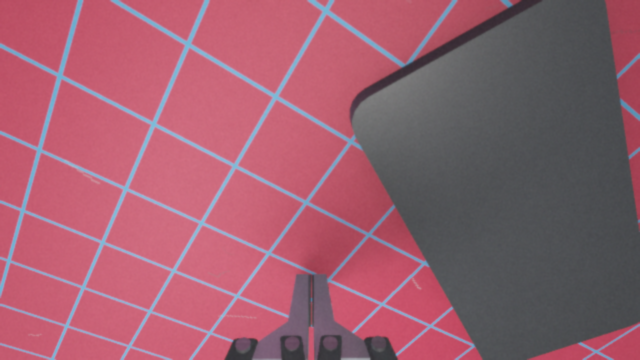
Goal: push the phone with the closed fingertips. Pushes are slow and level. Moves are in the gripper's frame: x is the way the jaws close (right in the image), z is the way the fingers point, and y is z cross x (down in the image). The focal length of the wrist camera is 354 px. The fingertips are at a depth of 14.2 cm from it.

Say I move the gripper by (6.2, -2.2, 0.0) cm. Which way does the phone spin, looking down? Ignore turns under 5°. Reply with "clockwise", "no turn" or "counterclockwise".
no turn

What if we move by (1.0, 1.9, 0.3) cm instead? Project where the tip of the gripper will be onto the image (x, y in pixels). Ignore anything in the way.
(333, 311)

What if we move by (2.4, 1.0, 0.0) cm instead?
(368, 302)
